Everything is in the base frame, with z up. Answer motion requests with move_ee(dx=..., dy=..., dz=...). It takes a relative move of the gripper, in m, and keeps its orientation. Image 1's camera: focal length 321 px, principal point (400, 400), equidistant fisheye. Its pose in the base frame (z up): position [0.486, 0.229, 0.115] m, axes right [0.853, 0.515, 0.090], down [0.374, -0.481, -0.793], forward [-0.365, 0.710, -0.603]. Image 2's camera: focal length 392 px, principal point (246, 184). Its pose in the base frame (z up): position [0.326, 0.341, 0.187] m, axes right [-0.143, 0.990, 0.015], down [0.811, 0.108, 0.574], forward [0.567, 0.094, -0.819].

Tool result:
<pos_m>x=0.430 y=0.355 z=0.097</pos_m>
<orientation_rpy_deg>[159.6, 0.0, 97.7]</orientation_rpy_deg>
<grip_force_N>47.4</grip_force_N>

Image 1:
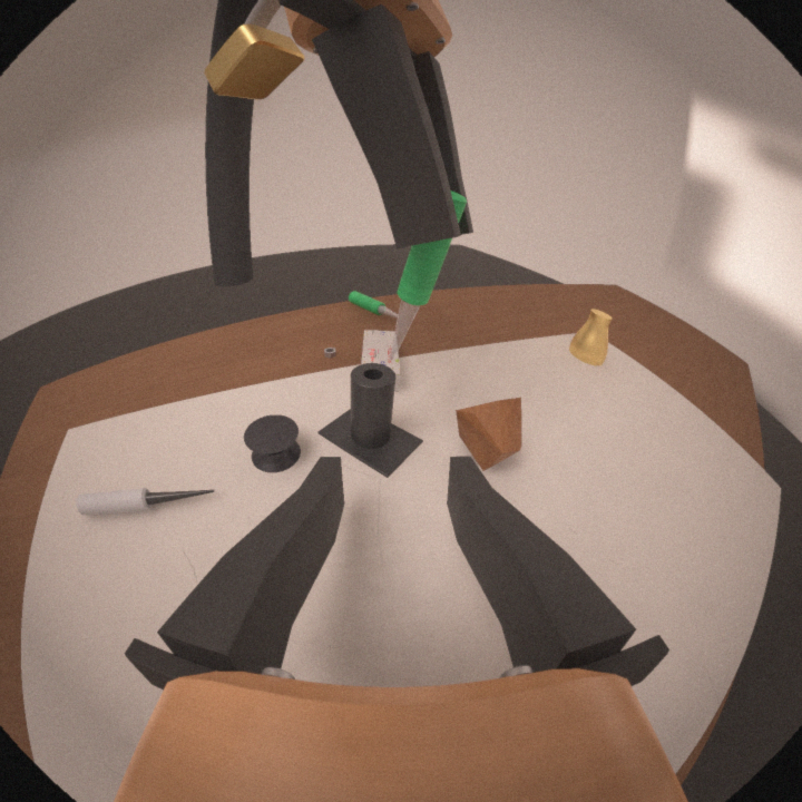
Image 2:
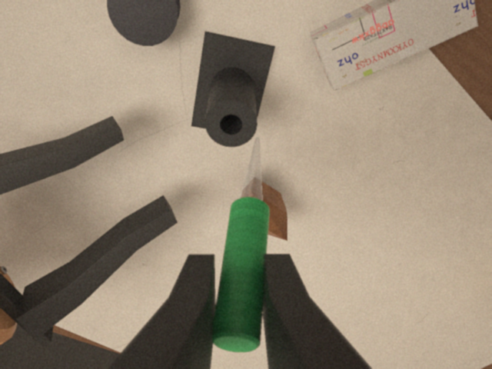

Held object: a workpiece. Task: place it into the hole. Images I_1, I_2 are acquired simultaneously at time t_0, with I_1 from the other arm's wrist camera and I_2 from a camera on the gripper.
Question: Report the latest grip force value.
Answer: 47.4 N
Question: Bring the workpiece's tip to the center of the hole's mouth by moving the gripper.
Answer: move_ee(dx=-0.003, dy=-0.013, dz=-0.005)
